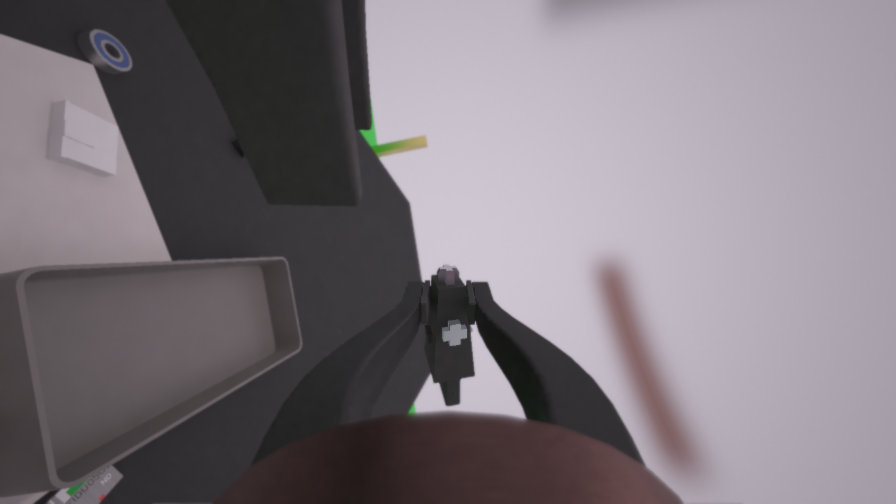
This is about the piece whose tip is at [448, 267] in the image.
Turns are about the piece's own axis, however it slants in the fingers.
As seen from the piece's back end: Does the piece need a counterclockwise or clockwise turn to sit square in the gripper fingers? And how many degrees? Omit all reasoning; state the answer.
14 degrees counterclockwise
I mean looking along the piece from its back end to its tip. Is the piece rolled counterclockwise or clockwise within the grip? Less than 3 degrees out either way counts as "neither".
Clockwise
